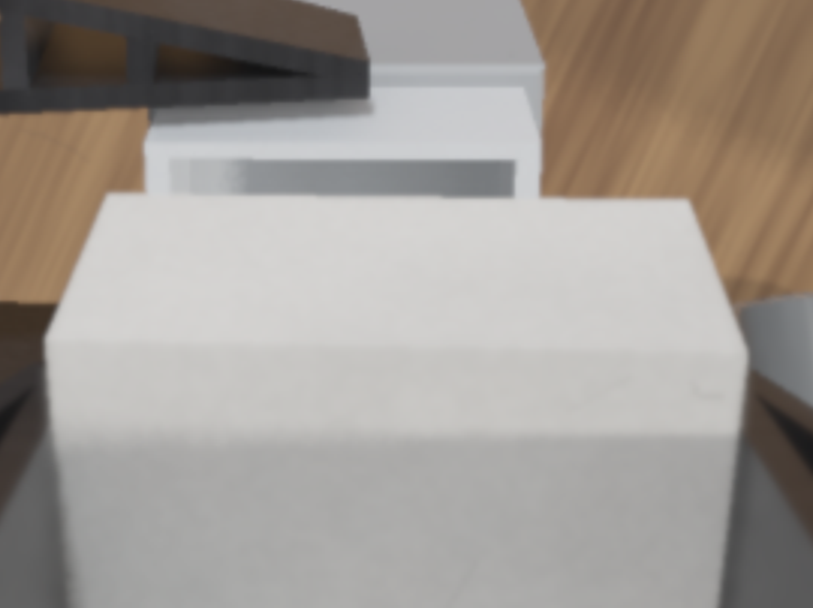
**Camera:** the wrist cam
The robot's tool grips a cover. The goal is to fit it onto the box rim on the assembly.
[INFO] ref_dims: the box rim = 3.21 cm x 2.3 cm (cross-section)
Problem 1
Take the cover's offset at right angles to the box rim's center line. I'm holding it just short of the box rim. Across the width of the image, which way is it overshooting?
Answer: To the right.
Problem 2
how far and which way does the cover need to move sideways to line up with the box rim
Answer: 3.7 mm left
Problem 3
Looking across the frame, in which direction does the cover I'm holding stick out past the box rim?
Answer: To the right.
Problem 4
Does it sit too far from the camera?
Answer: No.
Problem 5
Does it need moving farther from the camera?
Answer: Yes.
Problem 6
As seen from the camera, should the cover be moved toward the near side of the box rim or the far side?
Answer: far
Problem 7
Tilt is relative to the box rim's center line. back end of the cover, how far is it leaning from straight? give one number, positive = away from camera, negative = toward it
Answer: +3°
